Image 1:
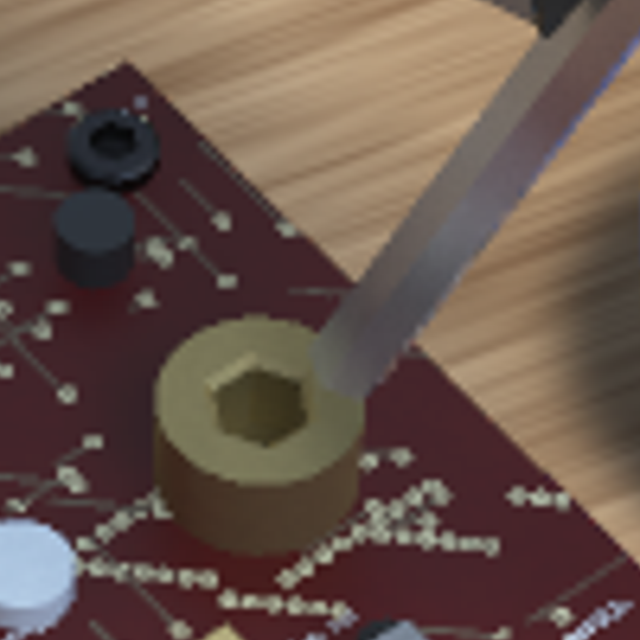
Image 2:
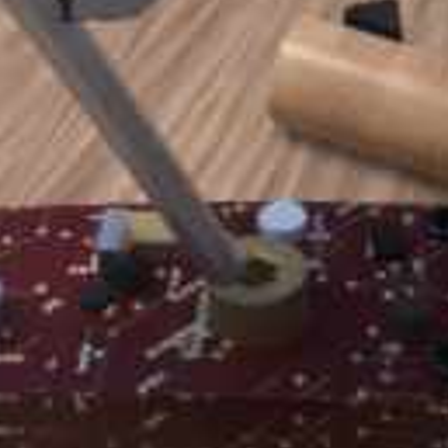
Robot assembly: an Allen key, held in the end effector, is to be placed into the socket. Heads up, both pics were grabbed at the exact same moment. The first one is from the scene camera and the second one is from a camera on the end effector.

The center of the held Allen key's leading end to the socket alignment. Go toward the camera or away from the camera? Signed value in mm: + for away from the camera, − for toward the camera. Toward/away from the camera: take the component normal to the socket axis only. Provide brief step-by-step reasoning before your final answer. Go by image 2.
Image 2: tip at (226, 273), socket at (254, 269)
Image 1: tip at (344, 366), socket at (261, 400)
Let g be the gap along the axis, d the offset away from image 2's camera, and s the offset to the right in image 2
s ≈ -3.1 mm
In image 2 it looks -0.2 mm out along the axis: 0.75 g + 0.66 d + 0.01 s = -0.2
In image 1 it looks 2.2 mm out along the axis: 0.6 g - 0.63 d + 0.49 s = 2.2
Solving: g = 2.7 mm, d = -3.3 mm
Answer: 3.3

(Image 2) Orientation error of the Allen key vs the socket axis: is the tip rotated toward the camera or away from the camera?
Away

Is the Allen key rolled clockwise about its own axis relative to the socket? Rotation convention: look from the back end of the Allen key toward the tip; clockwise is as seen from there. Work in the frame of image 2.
No

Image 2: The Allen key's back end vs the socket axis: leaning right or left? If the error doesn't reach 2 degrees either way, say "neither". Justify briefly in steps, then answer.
Tip at (226, 273)
30 mm back along its center line: (99, 88)
If it were straight, that would be at (192, 34)
The difference has a component of 97.9 px left
At about 10.97 px/mm, that's 97.9 / 10.97 = 8.9 mm
Its back end leans asin(8.9 / 30) = 17° that way, so its tip points right
Answer: Left

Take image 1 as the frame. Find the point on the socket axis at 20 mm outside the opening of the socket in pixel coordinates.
(274, 178)

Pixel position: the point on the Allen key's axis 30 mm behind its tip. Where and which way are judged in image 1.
(555, 84)

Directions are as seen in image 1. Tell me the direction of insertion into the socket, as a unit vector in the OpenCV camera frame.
[-0.13, 0.57, 0.81]

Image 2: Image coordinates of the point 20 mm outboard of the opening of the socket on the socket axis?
(237, 122)

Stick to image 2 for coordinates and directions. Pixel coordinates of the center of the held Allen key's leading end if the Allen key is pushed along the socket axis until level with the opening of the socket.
(229, 291)

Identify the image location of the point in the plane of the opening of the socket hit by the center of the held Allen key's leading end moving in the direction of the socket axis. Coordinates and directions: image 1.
(342, 395)

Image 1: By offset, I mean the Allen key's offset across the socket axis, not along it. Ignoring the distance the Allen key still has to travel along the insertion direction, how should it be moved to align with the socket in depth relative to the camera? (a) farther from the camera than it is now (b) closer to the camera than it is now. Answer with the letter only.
b

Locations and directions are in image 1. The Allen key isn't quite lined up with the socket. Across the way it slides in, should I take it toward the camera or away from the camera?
toward

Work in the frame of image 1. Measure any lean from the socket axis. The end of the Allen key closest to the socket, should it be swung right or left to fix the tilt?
It should be swung right.

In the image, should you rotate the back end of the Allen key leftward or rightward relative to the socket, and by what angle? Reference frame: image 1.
Leftward, 19°
